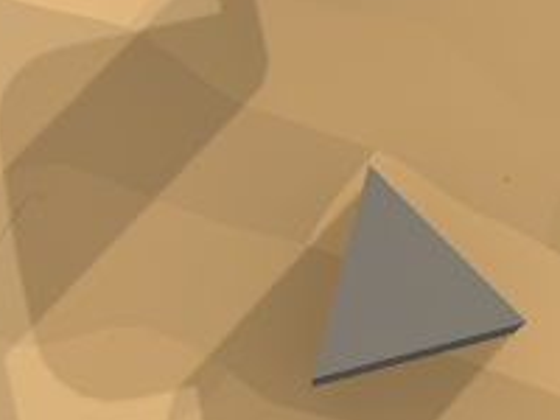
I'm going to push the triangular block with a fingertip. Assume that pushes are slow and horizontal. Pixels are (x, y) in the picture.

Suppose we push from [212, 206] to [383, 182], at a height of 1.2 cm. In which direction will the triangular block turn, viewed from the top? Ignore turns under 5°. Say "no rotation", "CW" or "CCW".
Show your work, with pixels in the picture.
In the picture, it goes mostly right.
The center of mass is at [399, 295].
The push's line passes above the center of mass.
Pushing right, above the center of mass, turns it clockwise.
Answer: CW
